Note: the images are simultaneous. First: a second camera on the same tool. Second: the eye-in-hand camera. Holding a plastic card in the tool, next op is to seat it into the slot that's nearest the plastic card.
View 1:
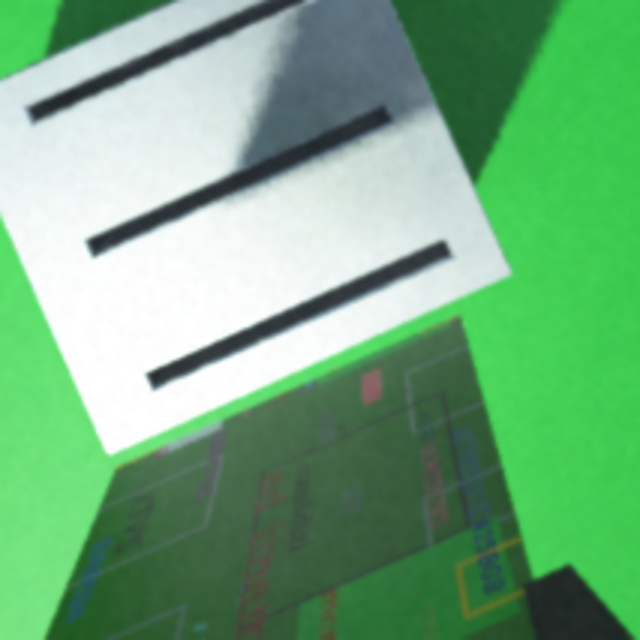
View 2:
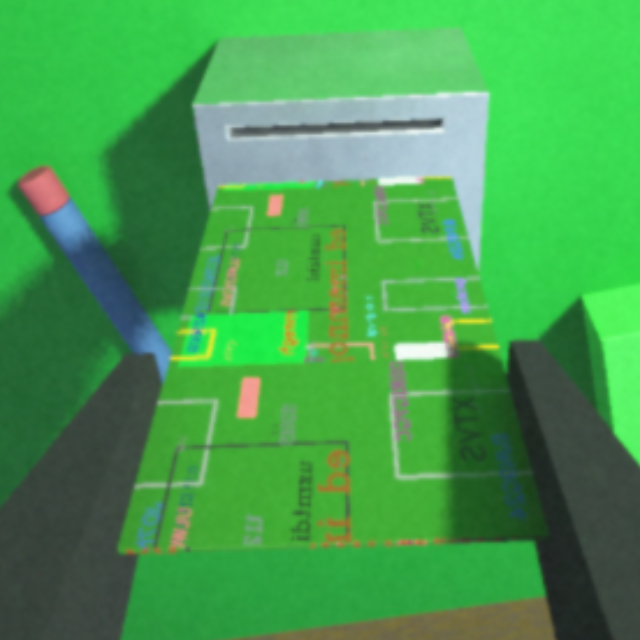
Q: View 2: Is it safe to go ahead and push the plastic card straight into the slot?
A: Yes. It's lined up and straight, so guide it straight in.
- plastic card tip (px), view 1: [289, 392]
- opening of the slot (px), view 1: [299, 315]
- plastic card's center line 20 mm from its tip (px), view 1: [278, 477]
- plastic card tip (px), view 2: [334, 181]
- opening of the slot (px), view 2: [335, 129]
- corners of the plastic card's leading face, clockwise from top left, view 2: [223, 184], [446, 175], [446, 178], [224, 187]
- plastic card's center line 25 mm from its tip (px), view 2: [334, 248]
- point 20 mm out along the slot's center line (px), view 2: [334, 168]
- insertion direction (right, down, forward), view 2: [0.00, -0.48, 0.88]
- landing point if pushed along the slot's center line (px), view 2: [335, 129]
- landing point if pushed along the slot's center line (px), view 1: [298, 314]
